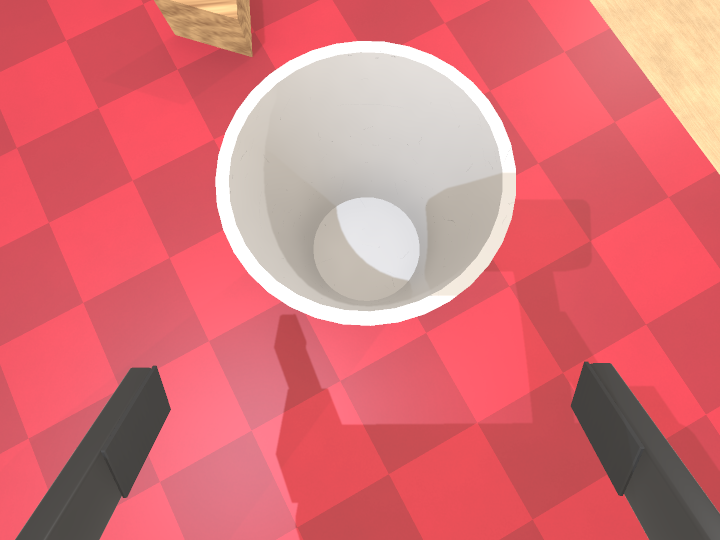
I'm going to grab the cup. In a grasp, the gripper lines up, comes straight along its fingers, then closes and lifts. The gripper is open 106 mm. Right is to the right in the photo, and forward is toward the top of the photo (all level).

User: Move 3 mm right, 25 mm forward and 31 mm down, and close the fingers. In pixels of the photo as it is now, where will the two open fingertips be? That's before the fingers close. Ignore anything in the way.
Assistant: [220, 302] and [534, 299]

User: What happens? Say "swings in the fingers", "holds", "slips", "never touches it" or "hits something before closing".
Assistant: slips
